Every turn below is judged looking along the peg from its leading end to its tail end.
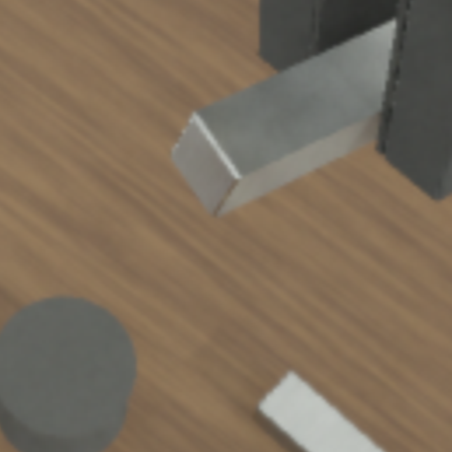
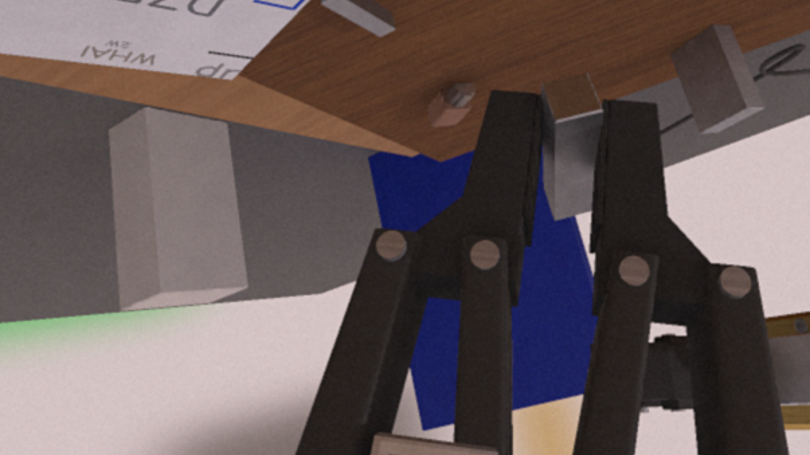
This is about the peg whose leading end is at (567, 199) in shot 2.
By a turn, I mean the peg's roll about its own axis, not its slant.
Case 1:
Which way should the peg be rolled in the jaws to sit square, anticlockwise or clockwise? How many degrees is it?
22° anticlockwise
